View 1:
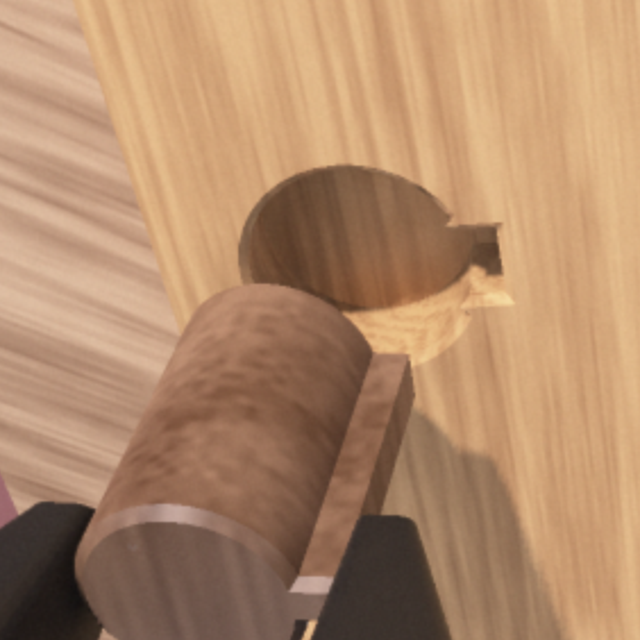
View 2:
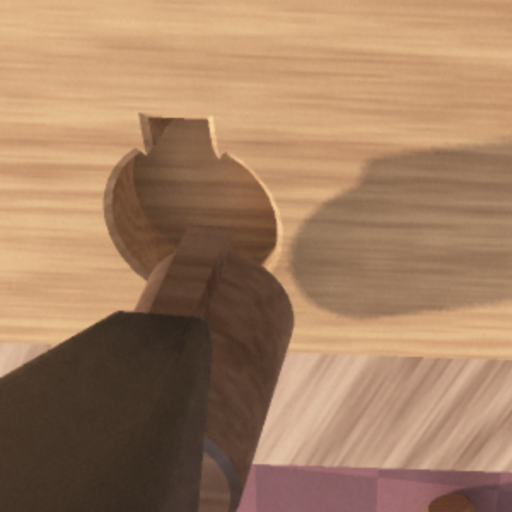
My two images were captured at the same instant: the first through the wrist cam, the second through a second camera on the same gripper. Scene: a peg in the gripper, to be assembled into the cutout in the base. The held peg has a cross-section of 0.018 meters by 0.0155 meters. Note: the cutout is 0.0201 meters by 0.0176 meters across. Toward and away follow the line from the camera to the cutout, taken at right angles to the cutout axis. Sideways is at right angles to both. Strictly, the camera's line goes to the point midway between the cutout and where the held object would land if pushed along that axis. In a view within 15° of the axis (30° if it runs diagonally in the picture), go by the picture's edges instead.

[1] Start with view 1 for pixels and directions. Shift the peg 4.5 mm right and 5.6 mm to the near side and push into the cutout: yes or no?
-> No. Tilt the peg's tail end 6° right, pivoting on its leading end. Roll it 3° counterclockwise, as seen from its tail end. Then make that move, and guide it straight in.
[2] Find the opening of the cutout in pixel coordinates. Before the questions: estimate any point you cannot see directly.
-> (360, 273)
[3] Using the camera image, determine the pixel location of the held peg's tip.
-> (284, 364)
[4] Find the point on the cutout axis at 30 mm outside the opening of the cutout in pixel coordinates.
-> (324, 509)
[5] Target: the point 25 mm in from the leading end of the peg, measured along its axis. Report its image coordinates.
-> (202, 570)
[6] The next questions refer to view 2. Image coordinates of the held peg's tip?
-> (222, 305)
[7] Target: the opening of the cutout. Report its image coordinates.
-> (193, 223)
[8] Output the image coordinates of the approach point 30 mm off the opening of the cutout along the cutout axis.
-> (111, 369)
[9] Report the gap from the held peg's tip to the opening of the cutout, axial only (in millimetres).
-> 6.6 mm
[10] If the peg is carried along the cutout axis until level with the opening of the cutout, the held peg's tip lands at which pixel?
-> (235, 276)
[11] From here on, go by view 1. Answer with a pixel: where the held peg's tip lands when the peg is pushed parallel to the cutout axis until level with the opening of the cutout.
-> (293, 318)
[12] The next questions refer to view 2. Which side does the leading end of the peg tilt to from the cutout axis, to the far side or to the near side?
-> near side
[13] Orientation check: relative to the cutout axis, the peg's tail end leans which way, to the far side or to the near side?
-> far side
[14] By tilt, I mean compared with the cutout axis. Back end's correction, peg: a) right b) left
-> b
